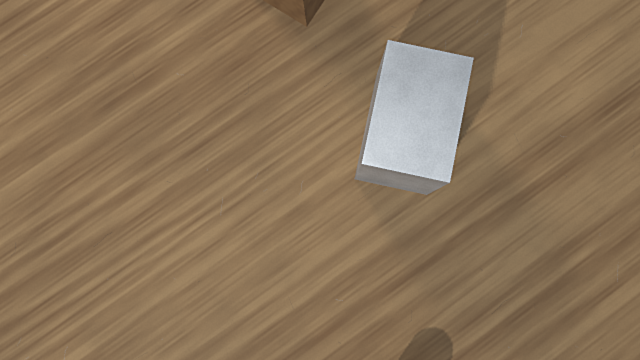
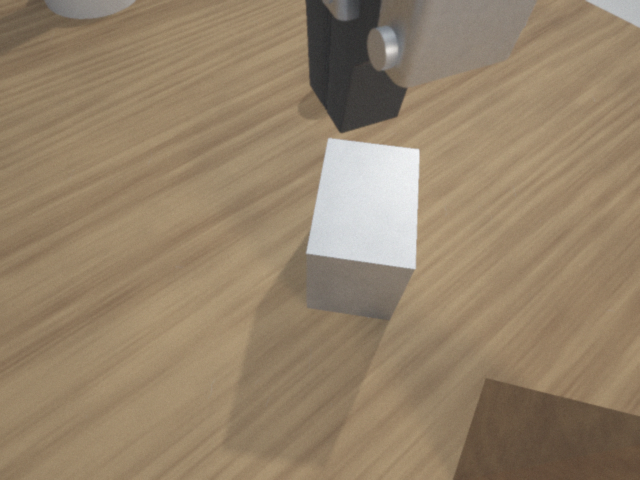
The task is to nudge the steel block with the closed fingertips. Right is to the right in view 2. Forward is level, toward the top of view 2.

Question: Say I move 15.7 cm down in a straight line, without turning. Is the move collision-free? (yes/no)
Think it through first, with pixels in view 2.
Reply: Path of the gripper's tip: [352, 99] to [324, 340]
Height above the table: 17.0 cm to 1.2 cm
After 12.3 cm, a finger hits the steel block at [325, 255].
Answer: no
